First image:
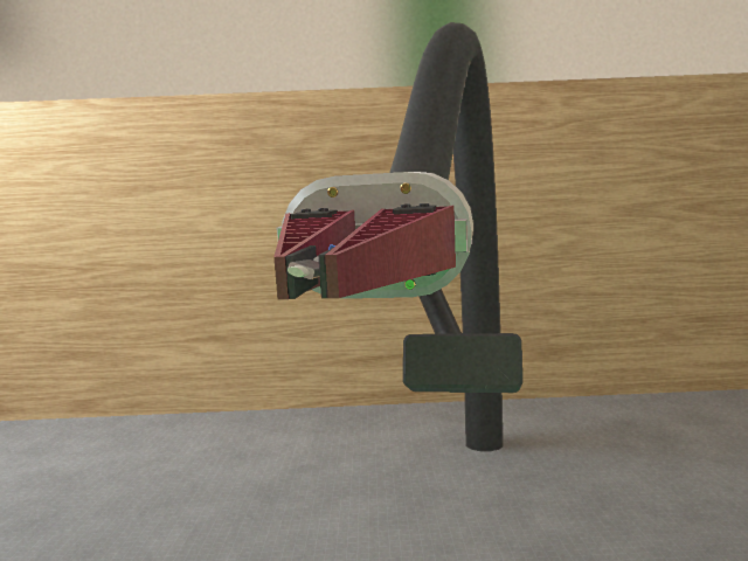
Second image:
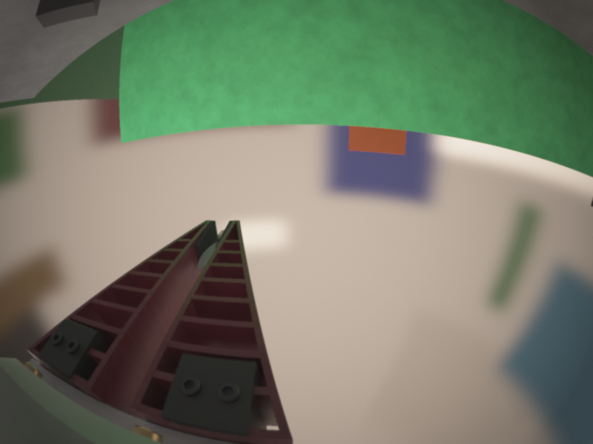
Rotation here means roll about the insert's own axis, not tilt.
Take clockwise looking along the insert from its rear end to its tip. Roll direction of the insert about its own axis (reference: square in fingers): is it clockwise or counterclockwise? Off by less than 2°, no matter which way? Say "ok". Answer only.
Counterclockwise
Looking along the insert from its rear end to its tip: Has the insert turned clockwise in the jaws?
No
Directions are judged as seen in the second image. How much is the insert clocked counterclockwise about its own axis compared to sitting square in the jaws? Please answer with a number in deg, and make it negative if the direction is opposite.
19
